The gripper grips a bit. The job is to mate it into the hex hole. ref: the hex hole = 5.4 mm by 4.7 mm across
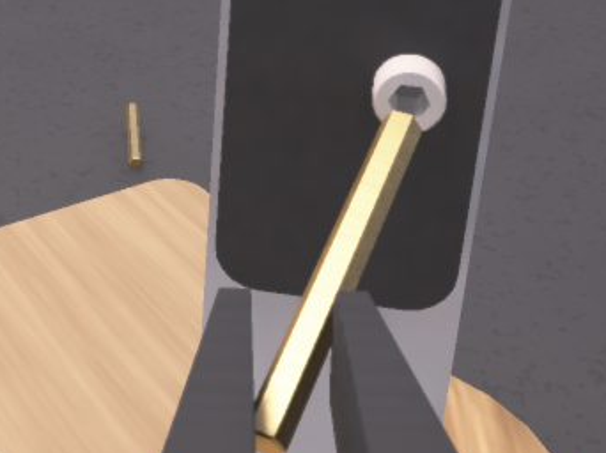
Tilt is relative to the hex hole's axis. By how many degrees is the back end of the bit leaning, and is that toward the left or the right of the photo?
17.7°, toward the left.

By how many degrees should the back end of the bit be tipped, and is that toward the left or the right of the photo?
17.7°, toward the right.

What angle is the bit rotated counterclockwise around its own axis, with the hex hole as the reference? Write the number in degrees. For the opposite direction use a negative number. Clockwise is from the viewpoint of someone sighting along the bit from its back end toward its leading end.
2.4

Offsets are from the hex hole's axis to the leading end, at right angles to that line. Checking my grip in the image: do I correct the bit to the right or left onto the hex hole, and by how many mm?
Right, 1 mm

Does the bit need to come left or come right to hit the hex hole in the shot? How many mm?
Right, 1 mm

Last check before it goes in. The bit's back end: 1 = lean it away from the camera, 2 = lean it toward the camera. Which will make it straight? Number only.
2

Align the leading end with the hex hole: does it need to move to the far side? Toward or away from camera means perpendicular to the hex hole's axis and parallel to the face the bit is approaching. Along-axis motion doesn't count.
No

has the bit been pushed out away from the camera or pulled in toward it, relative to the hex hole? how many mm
pushed out away from the camera, 1 mm

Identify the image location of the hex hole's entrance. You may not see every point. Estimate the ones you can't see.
(409, 102)

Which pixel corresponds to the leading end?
(403, 123)

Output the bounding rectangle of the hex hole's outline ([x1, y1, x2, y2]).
[388, 84, 429, 119]

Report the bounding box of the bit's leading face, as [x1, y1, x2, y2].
[385, 109, 421, 136]

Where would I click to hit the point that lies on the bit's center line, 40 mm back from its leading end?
(278, 407)

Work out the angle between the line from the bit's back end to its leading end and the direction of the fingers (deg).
39.7 degrees

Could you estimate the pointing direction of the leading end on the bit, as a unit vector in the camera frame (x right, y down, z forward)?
[0.40, -0.64, 0.66]

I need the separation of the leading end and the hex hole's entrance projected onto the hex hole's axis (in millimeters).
3 mm

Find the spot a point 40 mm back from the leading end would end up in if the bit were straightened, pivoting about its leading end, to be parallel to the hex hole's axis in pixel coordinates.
(400, 330)

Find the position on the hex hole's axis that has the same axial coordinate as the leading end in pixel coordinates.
(409, 114)

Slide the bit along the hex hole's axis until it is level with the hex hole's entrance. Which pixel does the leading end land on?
(403, 111)

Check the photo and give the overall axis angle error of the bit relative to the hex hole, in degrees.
27.0 degrees
